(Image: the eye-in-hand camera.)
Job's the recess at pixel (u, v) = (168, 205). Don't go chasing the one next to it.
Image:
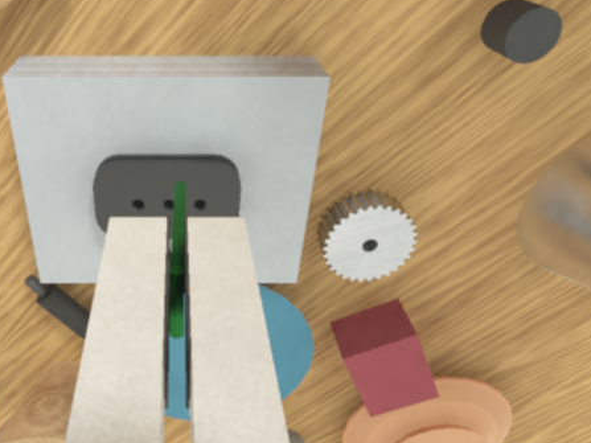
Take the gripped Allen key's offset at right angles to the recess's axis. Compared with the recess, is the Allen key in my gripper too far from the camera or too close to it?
It's too close to the camera.
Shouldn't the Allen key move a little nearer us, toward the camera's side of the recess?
No
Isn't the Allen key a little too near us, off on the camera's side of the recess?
Yes
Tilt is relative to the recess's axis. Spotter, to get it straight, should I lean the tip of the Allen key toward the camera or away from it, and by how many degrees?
Toward the camera, 3°
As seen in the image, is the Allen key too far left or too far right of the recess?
Too far right
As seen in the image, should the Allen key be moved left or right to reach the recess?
Left
